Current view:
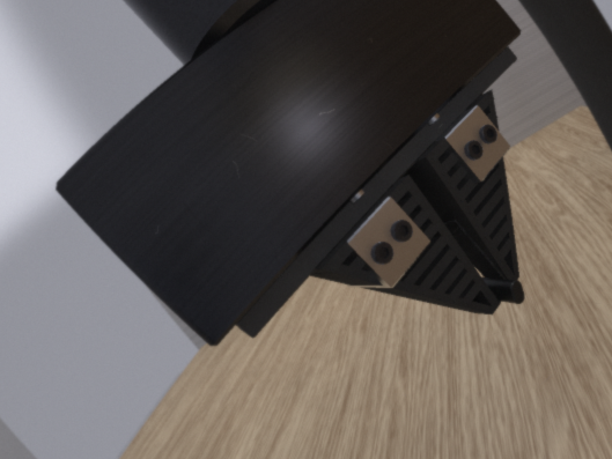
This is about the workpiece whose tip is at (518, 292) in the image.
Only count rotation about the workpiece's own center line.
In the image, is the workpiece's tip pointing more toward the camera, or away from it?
toward
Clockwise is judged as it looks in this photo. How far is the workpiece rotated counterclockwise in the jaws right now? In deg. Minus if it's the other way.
-25
